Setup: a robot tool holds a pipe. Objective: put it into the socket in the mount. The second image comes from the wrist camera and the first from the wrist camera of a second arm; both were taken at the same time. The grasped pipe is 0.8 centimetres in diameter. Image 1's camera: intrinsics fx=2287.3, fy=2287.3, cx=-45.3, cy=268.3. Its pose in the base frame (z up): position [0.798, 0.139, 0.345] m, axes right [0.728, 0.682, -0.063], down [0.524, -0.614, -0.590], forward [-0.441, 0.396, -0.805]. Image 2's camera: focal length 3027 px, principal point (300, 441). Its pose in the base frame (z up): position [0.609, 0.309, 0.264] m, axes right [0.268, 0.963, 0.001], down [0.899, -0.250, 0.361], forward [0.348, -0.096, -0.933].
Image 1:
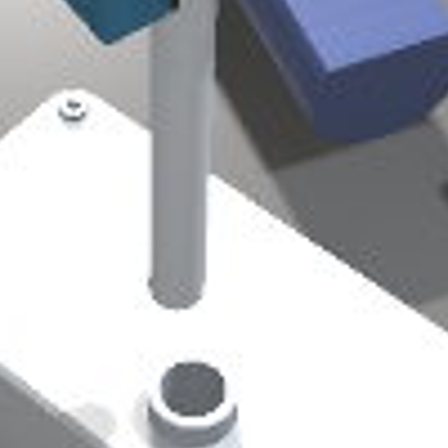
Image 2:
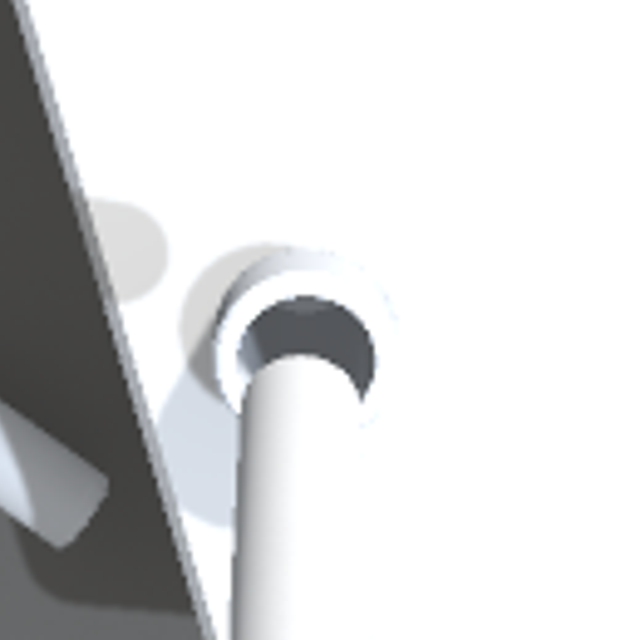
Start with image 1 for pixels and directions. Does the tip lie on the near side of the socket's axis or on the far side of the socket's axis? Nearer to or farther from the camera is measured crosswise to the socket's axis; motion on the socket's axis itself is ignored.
Far side
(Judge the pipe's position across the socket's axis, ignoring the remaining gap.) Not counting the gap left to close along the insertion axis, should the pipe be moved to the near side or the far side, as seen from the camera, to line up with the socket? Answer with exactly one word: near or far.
near
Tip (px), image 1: (176, 287)
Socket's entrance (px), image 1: (192, 388)
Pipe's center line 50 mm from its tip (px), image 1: (182, 57)
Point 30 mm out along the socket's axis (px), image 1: (197, 271)
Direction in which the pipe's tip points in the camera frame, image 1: [0.06, 0.59, 0.81]
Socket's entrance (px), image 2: (306, 362)
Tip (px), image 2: (300, 412)
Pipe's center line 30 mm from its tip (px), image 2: (300, 596)
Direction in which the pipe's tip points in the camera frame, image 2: [0.00, -0.36, 0.93]
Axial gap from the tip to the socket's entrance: 21.7 mm
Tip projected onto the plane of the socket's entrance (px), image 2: (300, 308)
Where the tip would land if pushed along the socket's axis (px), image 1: (174, 370)
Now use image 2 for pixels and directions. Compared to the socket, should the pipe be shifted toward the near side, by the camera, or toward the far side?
Toward the far side, 4.2 mm.
